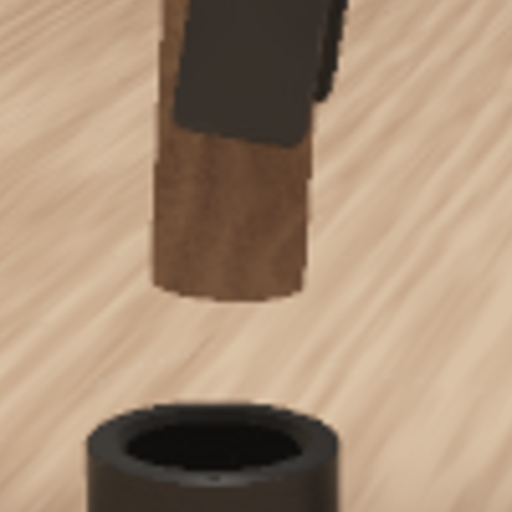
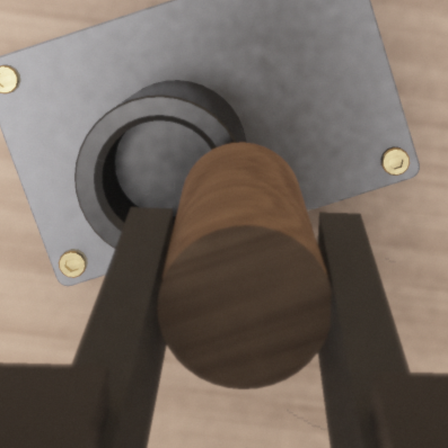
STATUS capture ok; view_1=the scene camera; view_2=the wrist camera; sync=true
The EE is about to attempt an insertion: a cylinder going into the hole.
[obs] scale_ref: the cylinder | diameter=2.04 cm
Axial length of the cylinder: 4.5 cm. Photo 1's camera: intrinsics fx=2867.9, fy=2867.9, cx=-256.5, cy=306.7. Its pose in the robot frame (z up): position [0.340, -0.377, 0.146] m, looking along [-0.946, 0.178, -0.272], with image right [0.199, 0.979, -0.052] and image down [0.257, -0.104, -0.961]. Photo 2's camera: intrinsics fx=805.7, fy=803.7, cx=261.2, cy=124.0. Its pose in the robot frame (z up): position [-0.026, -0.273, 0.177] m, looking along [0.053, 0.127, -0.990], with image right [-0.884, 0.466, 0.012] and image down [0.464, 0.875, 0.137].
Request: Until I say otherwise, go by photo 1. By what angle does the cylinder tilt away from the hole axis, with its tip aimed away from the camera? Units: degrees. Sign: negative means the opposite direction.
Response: -1
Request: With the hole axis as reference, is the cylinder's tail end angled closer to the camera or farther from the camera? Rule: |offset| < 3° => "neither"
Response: neither
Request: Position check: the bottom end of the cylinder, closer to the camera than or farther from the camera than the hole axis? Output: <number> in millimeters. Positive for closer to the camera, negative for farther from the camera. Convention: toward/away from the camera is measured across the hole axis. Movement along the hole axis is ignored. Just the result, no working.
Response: -15.7
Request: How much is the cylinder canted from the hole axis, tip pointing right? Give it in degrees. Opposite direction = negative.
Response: -3
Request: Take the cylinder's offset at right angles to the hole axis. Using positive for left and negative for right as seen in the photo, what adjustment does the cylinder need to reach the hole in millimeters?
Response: +2.1 mm
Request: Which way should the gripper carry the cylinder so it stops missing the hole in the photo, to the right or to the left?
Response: It should carry it to the left.
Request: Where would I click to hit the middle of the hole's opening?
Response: [212, 438]
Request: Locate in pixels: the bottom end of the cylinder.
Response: [227, 282]
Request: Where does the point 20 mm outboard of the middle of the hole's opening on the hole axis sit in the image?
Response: [211, 290]
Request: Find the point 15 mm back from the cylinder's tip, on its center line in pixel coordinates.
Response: [232, 172]
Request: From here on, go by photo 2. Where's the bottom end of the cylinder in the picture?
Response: [241, 200]
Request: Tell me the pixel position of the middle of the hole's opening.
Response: [160, 180]
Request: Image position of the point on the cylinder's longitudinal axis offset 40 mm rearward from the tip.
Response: [245, 292]
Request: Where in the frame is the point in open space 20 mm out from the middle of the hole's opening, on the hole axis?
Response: [146, 205]
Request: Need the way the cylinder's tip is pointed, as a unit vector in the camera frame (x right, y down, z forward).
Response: [-0.04, -0.19, 0.98]
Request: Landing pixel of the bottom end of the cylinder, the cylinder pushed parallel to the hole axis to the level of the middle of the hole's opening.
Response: [242, 180]
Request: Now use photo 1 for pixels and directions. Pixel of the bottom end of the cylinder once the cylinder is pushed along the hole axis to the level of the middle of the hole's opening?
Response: [227, 401]
